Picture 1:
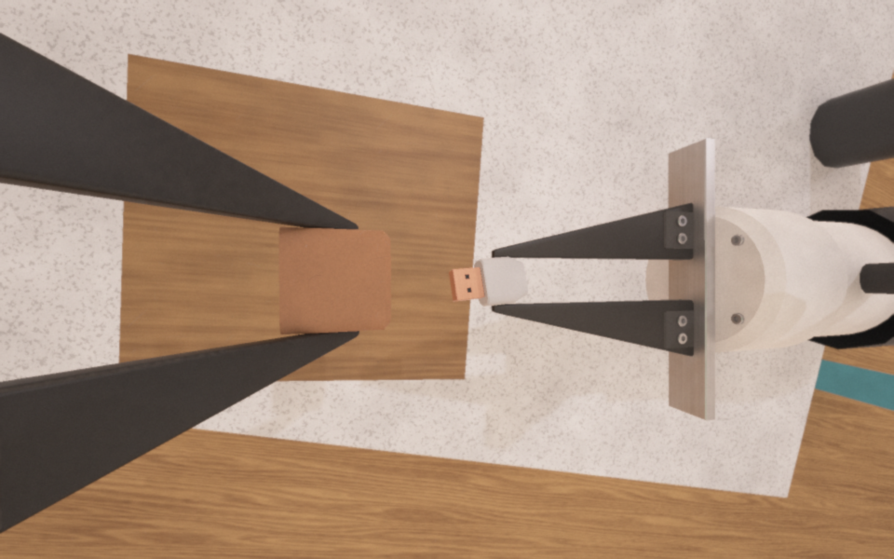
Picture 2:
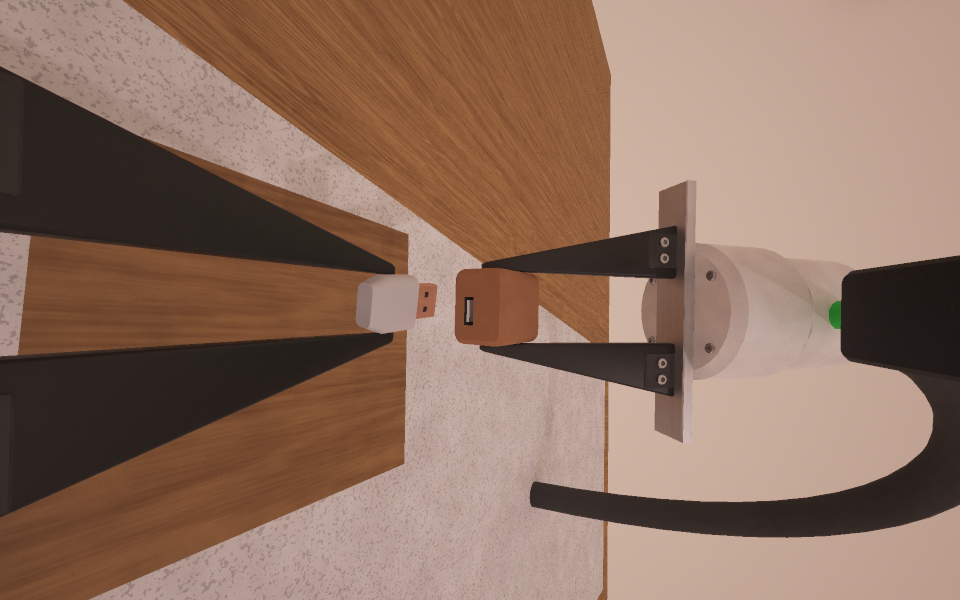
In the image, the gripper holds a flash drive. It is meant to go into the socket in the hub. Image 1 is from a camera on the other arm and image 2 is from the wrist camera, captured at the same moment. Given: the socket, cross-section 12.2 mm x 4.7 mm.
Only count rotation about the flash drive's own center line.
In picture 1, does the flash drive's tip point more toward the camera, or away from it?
toward
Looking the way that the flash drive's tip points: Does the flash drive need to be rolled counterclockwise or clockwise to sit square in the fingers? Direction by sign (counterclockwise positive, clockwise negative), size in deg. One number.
11
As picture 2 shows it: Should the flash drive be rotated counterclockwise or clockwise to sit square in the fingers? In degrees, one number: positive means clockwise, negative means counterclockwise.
-11
